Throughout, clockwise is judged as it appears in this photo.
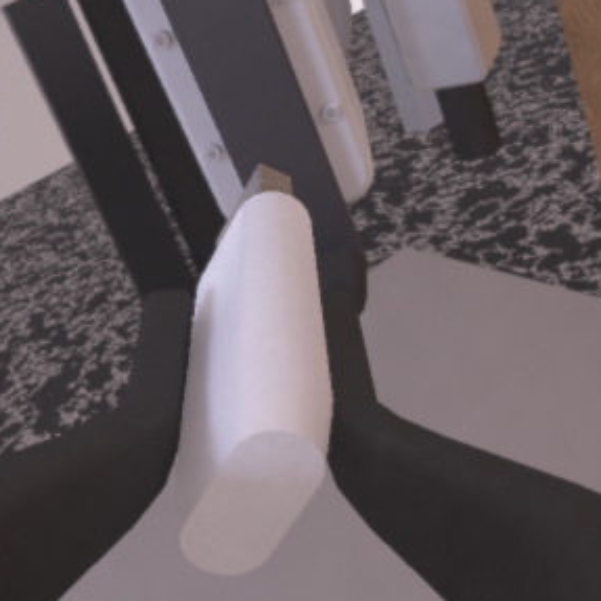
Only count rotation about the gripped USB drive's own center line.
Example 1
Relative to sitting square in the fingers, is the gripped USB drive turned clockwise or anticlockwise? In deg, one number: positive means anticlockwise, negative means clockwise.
-27
